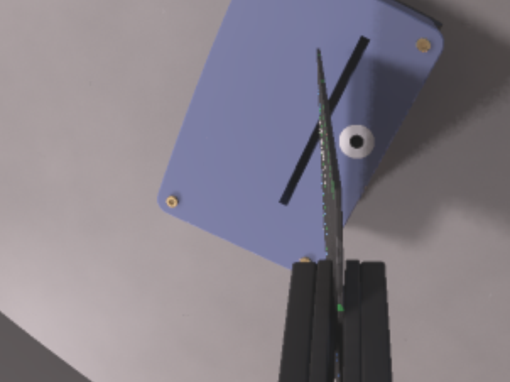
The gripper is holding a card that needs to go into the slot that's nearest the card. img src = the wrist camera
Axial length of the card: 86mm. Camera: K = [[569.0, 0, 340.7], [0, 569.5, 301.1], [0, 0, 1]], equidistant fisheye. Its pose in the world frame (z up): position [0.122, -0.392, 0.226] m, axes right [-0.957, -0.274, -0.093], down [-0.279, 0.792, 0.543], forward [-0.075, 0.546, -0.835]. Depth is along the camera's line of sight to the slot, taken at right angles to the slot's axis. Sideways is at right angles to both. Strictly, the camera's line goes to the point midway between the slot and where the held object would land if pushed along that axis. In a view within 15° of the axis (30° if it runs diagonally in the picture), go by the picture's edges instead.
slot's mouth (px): [321, 124]
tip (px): [321, 145]
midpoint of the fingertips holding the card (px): [340, 302]
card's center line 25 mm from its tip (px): [325, 182]
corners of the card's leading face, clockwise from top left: [316, 53], [320, 53], [326, 226], [323, 227]
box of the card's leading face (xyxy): [316, 53, 326, 227]
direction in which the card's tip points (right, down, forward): [-0.06, -0.59, 0.80]
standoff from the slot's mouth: 0.8 cm
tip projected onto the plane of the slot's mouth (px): [325, 136]
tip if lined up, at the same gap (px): [317, 132]
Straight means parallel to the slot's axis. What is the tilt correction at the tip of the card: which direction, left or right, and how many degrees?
Right, 10°
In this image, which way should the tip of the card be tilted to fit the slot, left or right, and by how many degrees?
Right, 10 degrees
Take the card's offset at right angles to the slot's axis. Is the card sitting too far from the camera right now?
Yes
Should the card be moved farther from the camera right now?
No
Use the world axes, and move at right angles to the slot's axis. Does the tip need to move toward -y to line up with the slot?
yes
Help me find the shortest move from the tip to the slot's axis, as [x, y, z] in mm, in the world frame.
[2.0, -3.1, 0.0]
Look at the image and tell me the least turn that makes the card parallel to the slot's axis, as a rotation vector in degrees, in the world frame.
[1, 10, 0]
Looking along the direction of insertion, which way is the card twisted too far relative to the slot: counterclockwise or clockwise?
counterclockwise
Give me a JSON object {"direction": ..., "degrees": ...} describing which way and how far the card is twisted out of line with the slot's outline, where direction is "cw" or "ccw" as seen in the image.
{"direction": "ccw", "degrees": 27}
